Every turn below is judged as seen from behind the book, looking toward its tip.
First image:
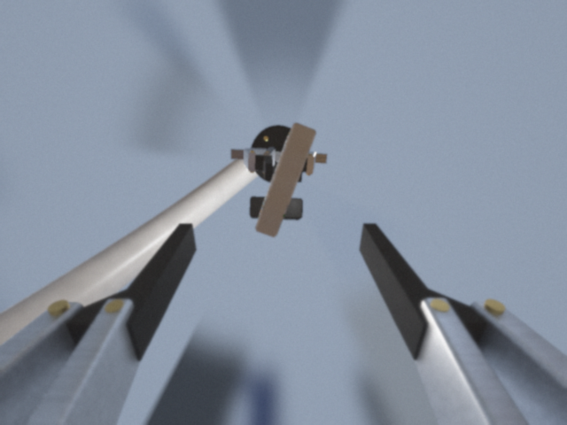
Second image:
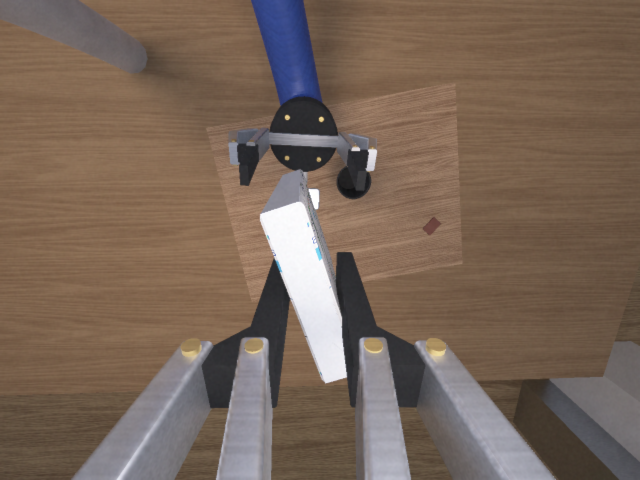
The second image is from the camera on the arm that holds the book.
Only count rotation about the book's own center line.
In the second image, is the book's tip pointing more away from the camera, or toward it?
Away
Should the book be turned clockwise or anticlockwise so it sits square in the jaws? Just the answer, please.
Clockwise
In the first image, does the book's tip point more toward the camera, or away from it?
Toward
